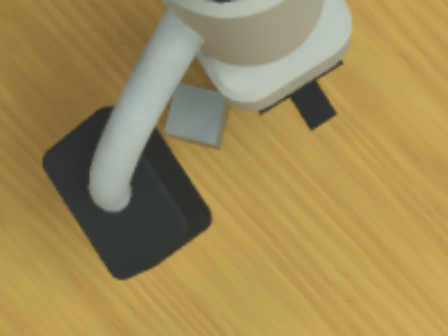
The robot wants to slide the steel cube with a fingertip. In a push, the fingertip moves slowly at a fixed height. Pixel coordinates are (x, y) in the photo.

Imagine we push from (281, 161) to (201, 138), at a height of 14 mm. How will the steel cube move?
It slides, and turns clockwise by about 40° (seen from above).
